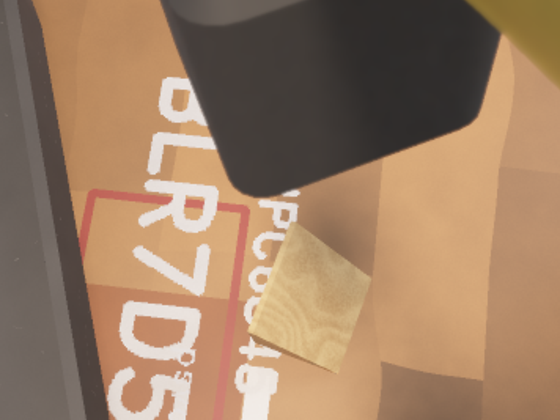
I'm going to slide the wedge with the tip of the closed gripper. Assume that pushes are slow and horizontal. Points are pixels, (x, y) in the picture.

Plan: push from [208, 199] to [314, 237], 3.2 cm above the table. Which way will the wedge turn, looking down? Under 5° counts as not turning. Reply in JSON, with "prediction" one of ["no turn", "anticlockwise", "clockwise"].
{"prediction": "clockwise"}
